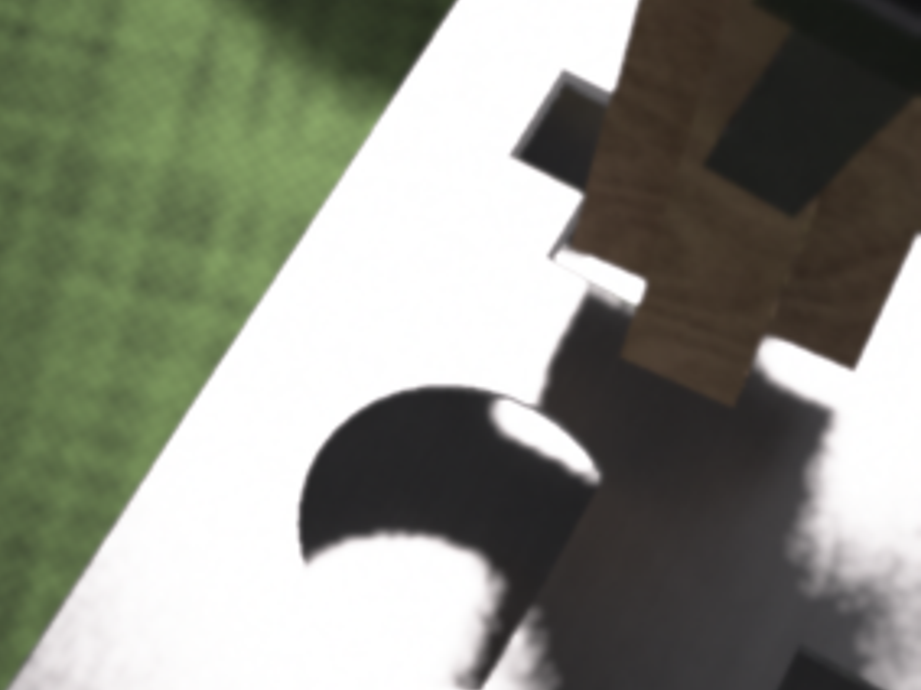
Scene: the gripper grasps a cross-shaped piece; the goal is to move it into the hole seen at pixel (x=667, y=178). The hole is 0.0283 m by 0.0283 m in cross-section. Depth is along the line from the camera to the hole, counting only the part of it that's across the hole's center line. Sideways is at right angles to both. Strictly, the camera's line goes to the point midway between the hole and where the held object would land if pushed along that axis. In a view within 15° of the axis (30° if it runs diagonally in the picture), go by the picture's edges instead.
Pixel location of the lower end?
(728, 273)
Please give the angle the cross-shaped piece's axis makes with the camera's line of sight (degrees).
32.7
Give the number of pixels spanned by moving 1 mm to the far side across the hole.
8.3
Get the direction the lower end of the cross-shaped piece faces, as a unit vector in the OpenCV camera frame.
[0.07, 0.60, 0.80]
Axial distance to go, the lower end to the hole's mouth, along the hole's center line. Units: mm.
12 mm
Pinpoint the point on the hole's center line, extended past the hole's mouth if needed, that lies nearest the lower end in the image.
(690, 121)
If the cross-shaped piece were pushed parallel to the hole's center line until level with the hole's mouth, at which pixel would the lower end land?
(703, 327)
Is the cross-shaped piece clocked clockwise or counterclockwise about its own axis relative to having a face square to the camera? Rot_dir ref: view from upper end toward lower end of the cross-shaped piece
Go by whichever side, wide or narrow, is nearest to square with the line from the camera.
Clockwise
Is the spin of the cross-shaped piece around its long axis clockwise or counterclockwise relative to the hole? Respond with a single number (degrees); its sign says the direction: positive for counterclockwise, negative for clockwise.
3.2
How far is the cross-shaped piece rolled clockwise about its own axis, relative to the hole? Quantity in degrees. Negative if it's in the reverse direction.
-3.2
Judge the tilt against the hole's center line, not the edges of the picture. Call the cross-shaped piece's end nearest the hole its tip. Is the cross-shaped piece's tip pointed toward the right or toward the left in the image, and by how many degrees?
Toward the right, 2.5°
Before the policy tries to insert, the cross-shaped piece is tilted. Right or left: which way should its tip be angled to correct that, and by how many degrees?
Left, 2.5 degrees
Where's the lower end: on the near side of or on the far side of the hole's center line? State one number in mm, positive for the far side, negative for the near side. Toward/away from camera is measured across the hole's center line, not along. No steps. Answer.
-14
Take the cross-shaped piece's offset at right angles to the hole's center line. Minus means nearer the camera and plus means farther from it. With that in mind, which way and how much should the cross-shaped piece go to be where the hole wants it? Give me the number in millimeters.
+14 mm
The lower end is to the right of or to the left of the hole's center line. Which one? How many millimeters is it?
9 mm right
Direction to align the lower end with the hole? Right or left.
Left
